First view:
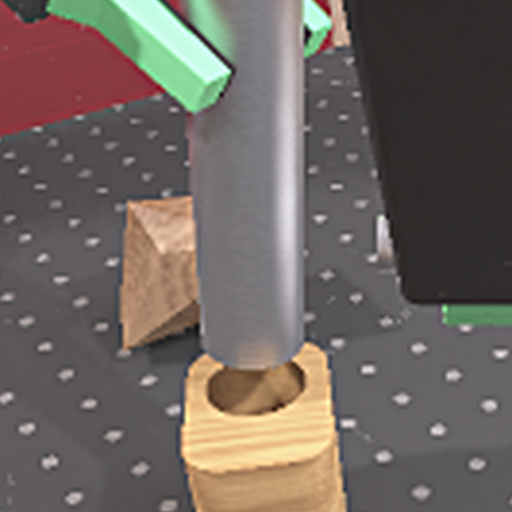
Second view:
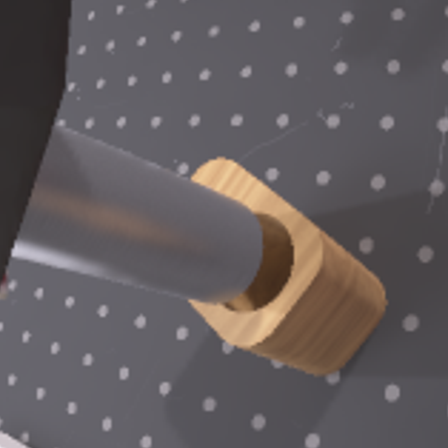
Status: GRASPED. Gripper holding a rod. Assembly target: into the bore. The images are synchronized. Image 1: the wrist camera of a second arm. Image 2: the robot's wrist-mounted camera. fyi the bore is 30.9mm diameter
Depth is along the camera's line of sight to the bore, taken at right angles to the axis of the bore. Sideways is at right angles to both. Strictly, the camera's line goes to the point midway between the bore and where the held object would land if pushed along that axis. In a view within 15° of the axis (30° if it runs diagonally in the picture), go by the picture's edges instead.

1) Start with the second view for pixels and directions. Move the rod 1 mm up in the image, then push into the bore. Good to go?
Not yet. Tilt the rod's tail end 6 deg up in the image, pivoting on its leading end. Then make that move, and slide it straight in.

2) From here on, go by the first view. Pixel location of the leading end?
(253, 345)

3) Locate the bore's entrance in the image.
(256, 384)

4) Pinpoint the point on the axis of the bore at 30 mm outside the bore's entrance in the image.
(242, 302)

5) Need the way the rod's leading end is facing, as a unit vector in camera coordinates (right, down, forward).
[-0.10, 0.80, 0.59]

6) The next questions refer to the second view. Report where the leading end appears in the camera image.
(222, 252)

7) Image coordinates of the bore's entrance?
(248, 261)

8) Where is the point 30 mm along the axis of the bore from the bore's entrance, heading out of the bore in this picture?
(194, 231)

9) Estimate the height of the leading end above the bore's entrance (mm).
14

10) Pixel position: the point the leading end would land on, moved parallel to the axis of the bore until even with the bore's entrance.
(247, 266)

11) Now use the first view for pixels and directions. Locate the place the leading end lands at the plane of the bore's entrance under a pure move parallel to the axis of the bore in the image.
(260, 383)
